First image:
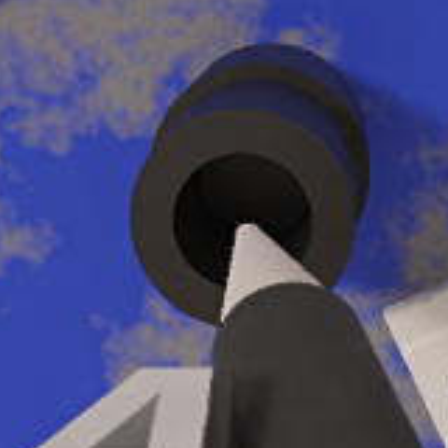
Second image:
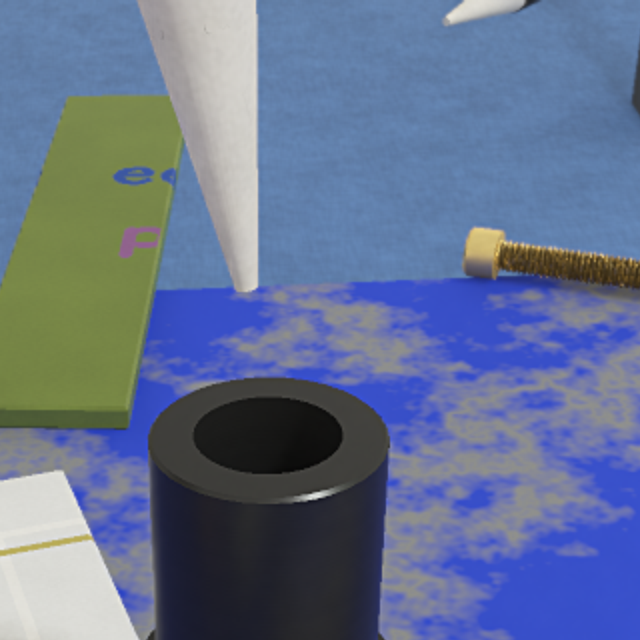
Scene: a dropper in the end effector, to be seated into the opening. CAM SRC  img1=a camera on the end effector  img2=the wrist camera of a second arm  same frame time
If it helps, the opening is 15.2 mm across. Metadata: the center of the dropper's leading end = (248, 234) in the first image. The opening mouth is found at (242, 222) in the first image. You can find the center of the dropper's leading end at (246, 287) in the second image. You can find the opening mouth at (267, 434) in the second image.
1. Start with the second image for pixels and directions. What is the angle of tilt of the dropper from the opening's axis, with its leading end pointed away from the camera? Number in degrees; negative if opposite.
-6
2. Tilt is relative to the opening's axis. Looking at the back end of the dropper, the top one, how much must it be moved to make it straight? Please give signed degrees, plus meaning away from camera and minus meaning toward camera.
-6°
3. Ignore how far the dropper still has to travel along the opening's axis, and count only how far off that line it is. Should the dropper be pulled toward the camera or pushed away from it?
pushed
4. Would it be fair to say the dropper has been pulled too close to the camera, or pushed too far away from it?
pulled
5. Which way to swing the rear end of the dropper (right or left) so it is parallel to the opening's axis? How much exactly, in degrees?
Right, 9 deg
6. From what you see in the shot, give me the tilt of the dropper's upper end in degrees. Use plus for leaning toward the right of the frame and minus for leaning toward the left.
-9°
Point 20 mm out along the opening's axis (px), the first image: (227, 266)
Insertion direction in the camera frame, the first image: [0.00, -0.27, 0.96]
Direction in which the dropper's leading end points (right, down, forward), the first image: [-0.17, -0.35, 0.92]
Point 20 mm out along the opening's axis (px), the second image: (269, 253)
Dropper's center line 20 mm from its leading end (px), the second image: (211, 77)
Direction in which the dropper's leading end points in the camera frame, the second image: [0.21, 0.85, 0.48]
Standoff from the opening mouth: 17.6 mm
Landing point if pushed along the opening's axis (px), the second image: (246, 446)
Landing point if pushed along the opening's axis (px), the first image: (259, 199)
